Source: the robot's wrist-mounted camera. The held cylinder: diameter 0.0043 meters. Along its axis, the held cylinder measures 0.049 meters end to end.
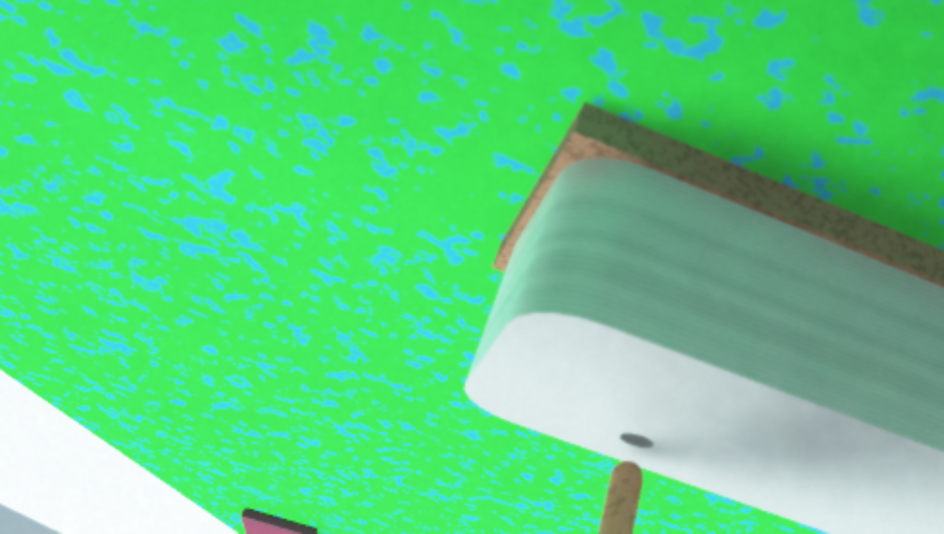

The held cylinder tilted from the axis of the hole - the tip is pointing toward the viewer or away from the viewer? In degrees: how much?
2° away
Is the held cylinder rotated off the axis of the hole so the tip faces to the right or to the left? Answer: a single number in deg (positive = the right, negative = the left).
-2
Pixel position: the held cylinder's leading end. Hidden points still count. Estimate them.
[630, 462]
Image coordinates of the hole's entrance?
[636, 440]
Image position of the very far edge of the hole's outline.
[635, 446]
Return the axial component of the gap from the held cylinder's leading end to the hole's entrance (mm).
1.9
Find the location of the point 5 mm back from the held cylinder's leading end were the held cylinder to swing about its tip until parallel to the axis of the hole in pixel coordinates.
[620, 501]
